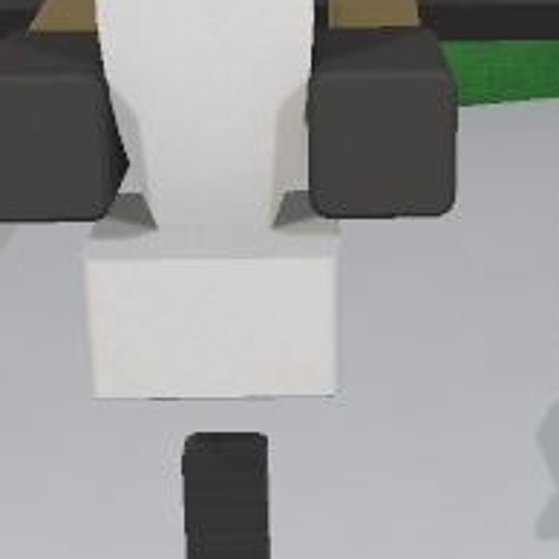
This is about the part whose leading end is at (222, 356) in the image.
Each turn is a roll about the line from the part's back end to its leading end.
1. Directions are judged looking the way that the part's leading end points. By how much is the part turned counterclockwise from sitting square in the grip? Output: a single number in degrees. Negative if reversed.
0
